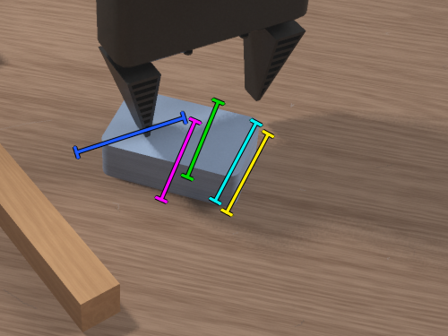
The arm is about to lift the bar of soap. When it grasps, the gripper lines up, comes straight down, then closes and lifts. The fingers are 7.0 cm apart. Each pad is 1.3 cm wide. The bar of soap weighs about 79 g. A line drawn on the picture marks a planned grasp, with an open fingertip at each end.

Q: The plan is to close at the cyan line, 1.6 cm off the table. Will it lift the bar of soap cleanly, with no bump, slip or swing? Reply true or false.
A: true
